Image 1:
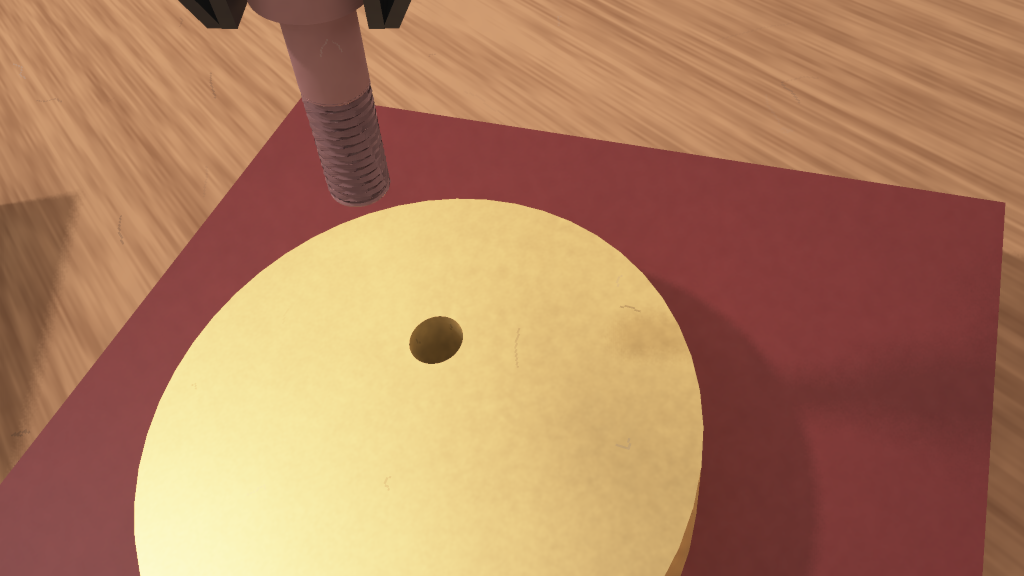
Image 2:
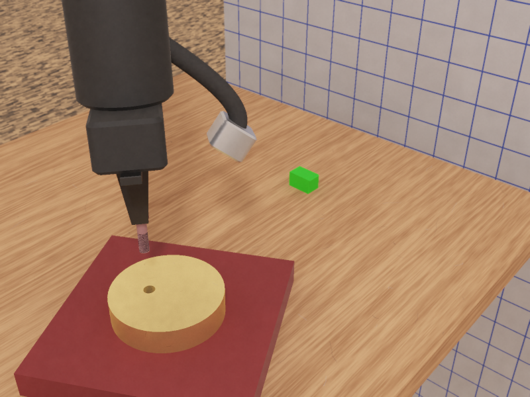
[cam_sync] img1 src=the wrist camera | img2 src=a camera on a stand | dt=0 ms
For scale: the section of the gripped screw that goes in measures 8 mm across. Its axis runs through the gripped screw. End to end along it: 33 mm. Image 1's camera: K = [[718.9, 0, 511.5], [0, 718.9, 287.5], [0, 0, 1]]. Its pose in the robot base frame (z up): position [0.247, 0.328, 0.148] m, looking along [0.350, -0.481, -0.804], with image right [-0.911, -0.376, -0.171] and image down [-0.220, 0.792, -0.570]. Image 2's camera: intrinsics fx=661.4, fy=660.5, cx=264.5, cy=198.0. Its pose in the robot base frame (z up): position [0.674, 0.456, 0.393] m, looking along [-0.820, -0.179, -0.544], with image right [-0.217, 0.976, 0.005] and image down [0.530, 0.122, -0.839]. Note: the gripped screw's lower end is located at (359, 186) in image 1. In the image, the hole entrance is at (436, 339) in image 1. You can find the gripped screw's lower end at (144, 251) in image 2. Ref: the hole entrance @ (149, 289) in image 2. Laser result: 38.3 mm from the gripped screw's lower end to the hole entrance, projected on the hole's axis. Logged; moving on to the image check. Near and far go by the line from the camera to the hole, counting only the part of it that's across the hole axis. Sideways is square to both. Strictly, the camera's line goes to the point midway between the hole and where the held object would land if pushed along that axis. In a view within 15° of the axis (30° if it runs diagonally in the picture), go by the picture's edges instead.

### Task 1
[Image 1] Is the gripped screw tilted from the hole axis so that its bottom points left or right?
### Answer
left
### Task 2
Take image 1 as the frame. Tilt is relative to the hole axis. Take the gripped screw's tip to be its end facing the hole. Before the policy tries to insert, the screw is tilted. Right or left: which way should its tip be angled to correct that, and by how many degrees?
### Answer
Right, 9 degrees
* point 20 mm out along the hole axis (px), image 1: (401, 270)
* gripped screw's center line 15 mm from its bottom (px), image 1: (337, 92)
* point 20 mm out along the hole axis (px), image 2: (147, 269)
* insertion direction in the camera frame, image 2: [-0.01, 0.84, 0.54]
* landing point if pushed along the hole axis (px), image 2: (149, 289)
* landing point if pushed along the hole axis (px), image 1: (436, 338)
